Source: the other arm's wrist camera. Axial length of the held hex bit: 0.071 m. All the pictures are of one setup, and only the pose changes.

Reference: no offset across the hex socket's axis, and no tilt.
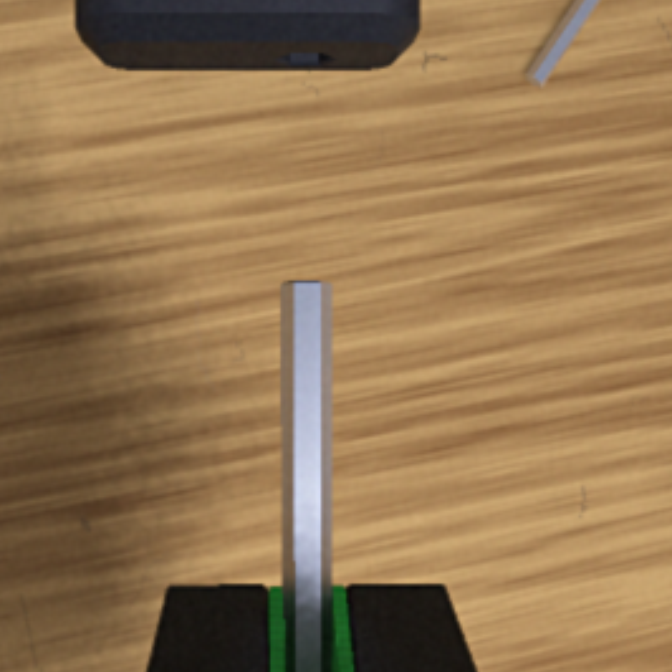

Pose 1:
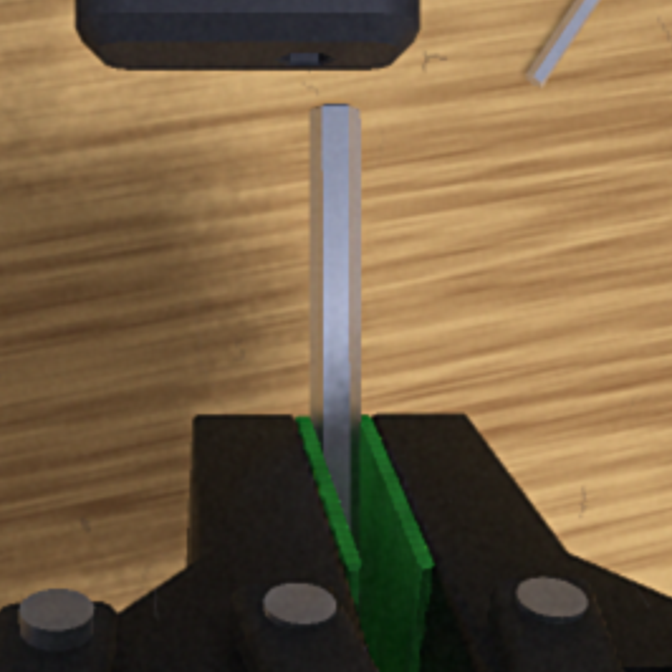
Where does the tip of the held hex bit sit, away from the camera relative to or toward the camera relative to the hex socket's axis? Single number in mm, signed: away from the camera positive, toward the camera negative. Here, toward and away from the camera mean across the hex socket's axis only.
0

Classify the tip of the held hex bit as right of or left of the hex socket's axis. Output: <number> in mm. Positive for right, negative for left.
+2

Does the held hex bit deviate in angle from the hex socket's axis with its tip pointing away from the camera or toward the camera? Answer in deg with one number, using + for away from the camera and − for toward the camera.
0
